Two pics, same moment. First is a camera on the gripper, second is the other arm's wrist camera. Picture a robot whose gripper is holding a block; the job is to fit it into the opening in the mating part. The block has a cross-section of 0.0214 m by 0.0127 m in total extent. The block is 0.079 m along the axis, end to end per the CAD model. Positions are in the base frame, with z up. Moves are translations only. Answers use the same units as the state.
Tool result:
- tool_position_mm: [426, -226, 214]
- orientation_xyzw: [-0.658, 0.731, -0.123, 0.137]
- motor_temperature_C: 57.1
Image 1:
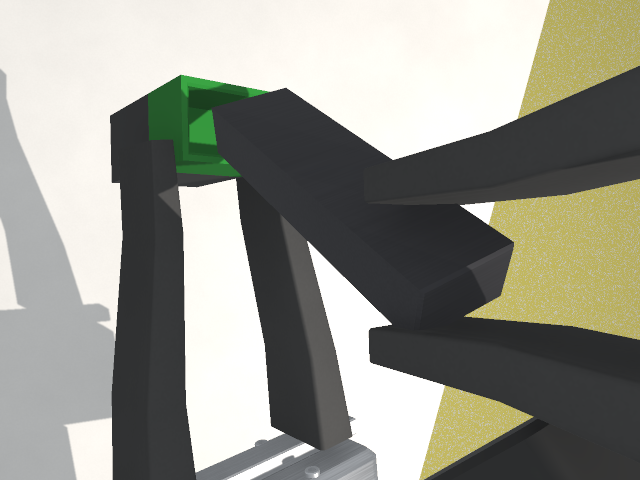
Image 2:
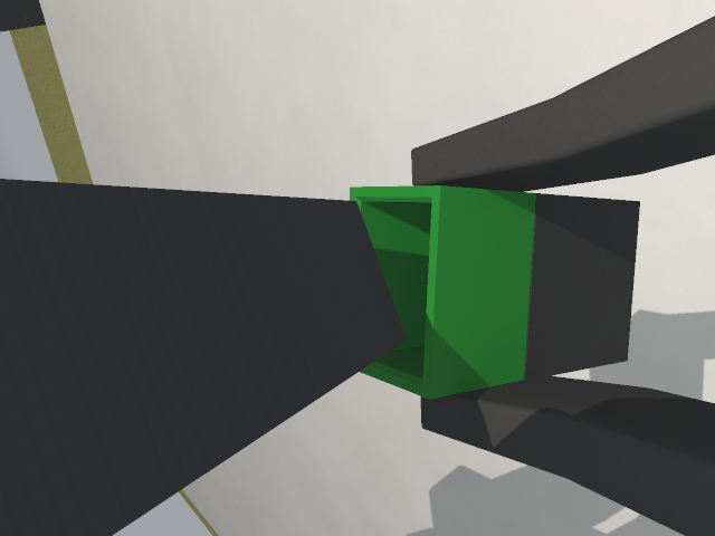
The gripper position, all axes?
[426, -226, 214]
